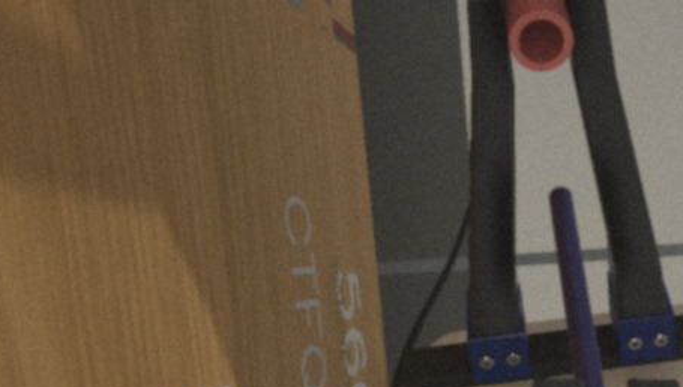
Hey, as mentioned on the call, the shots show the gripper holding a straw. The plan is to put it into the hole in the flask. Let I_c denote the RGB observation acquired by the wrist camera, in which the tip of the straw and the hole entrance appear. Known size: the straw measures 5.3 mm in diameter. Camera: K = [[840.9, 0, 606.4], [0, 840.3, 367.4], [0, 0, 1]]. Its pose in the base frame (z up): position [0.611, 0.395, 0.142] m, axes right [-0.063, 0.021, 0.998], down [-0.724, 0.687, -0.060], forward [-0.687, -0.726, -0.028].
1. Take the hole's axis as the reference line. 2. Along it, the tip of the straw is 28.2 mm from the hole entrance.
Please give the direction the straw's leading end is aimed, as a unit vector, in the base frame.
[0.09, -0.99, -0.10]
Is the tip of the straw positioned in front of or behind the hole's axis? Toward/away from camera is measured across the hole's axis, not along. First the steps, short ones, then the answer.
Leading end at [560, 196], hole at [541, 41]
Gap along the axis ≈ 28.2 mm
Pushed straight in, it lands at [548, 128]
Its miss has a component of 86.4 px away from the viewer
Scale that way ≈ 3.88 px/mm
Offset = 86.4 / 3.88 = 22.3 mm
Answer: Behind
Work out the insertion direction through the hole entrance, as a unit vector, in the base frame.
[0.08, -0.99, -0.11]
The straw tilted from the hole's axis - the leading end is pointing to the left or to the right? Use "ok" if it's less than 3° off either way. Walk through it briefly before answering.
Leading end at [560, 196]
50 mm back along its center line: [585, 358]
If it were straight, that would be at [587, 357]
The difference has a component of 2.5 px to the left
At about 5.39 px/mm, that's 2.5 / 5.39 = 0.5 mm
Its rear end leans asin(0.5 / 50) = 1° that way, so its leading end points to the right
Answer: ok
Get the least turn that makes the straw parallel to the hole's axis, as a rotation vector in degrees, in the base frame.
[1, 0, 0]
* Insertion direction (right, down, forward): [-0.14, -0.73, 0.67]
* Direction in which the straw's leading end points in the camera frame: [-0.13, -0.74, 0.66]
